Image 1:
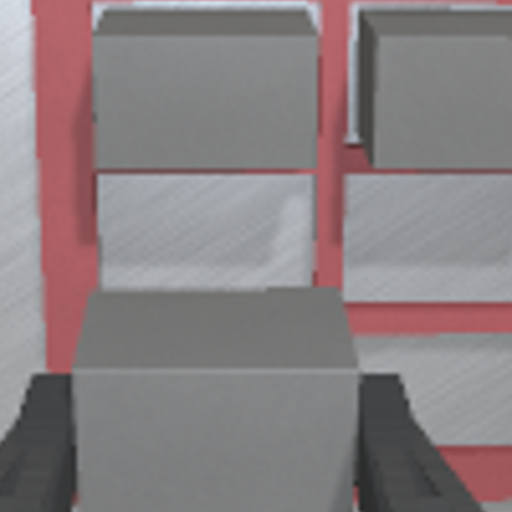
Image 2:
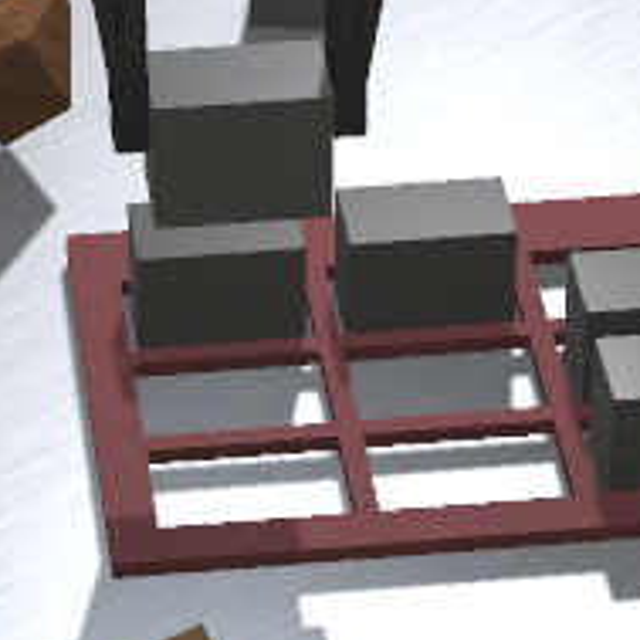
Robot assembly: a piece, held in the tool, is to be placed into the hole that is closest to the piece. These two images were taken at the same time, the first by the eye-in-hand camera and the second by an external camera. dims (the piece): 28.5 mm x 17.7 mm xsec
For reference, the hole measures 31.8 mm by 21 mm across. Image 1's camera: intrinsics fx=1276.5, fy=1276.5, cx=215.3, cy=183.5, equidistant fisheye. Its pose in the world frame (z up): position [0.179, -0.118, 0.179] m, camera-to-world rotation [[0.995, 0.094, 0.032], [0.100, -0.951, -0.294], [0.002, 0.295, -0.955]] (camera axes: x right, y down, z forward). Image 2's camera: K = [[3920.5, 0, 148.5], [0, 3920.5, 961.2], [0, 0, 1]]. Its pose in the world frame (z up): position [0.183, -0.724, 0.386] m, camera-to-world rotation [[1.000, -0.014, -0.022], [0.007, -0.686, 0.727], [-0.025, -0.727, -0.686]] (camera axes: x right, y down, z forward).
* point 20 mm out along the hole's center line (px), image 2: (231, 291)
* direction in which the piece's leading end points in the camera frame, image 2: [0.02, 0.73, 0.69]
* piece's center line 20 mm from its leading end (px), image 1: (216, 440)
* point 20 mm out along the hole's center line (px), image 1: (205, 296)
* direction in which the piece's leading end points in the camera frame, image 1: [0.00, -0.30, 0.96]
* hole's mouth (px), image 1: (206, 244)
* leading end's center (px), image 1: (215, 357)
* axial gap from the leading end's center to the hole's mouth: 38.6 mm
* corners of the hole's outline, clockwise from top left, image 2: (132, 363), (319, 349), (335, 421), (144, 436)
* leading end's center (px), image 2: (238, 193)
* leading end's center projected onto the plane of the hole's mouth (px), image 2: (240, 392)
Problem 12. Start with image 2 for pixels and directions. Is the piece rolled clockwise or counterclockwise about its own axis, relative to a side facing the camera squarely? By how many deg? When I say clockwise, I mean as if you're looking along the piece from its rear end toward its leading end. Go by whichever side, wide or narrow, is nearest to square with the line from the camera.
counterclockwise, 6°
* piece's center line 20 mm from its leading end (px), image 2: (237, 83)
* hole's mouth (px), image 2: (233, 392)
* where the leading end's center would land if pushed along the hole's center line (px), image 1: (214, 245)
